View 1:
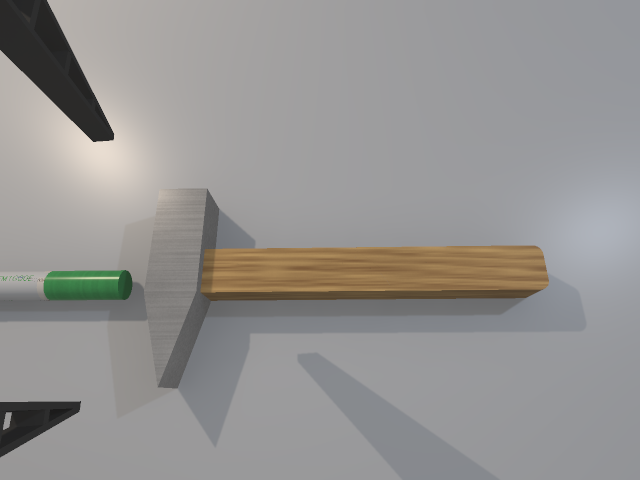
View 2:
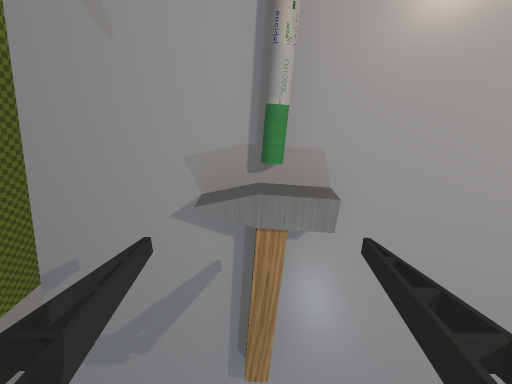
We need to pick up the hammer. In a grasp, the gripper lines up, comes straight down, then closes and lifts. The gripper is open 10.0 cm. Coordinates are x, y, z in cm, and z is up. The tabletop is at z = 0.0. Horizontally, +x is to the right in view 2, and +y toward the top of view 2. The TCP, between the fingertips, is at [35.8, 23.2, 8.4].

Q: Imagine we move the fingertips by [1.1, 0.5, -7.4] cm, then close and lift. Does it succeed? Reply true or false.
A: false

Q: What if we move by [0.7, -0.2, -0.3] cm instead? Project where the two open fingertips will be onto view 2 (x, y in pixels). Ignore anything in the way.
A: [168, 245] and [373, 246]

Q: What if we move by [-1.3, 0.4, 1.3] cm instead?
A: [107, 253] and [344, 254]

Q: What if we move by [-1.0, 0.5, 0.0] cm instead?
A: [129, 236] and [342, 237]
